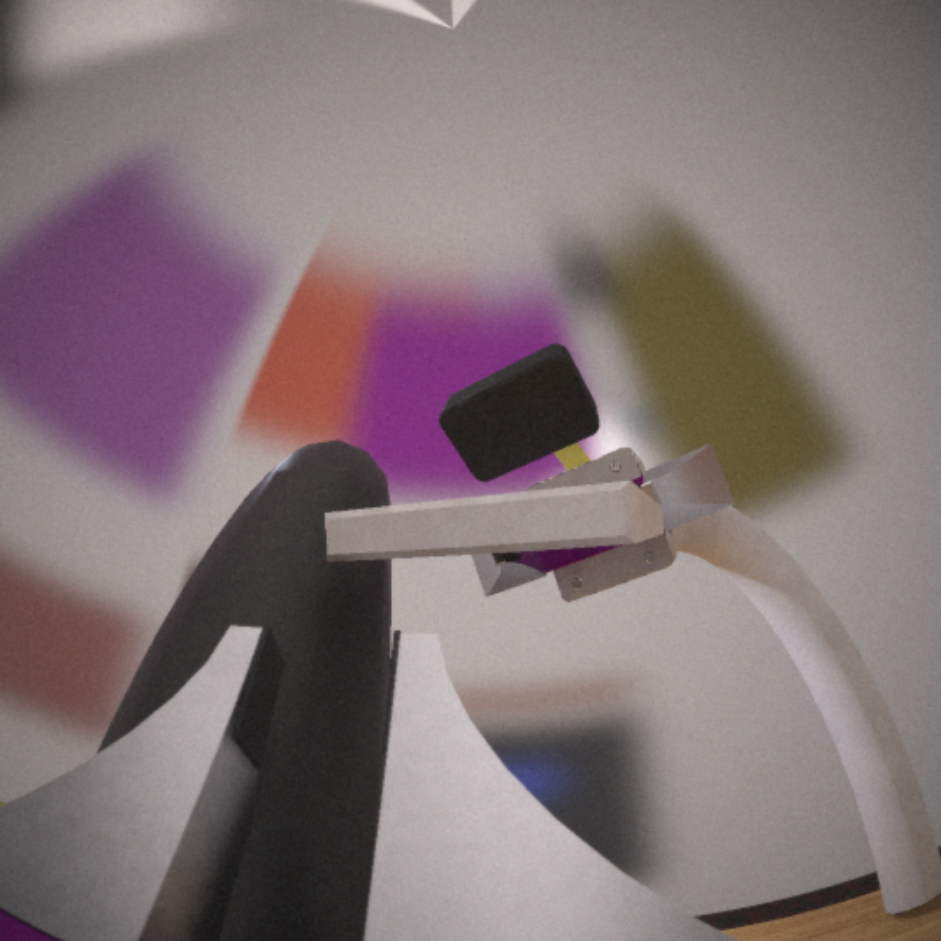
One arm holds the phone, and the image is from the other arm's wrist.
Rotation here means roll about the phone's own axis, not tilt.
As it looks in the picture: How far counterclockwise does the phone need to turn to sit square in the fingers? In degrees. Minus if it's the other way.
16
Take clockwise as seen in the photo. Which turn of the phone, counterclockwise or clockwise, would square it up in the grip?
Counterclockwise
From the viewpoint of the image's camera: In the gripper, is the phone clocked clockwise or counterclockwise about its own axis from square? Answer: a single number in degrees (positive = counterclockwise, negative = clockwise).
-16
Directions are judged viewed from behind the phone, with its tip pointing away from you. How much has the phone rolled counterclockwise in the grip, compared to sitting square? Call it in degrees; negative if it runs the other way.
16
